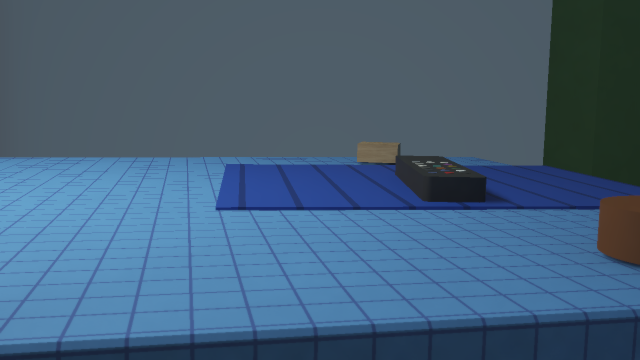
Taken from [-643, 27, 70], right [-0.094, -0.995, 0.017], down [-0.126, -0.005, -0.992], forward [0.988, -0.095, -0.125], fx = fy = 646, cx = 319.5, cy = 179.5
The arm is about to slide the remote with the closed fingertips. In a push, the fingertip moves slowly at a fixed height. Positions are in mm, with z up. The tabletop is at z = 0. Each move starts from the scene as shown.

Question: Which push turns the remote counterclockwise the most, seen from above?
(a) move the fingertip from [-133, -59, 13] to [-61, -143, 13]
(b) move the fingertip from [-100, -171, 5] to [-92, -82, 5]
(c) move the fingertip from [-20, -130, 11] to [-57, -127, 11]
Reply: (b)
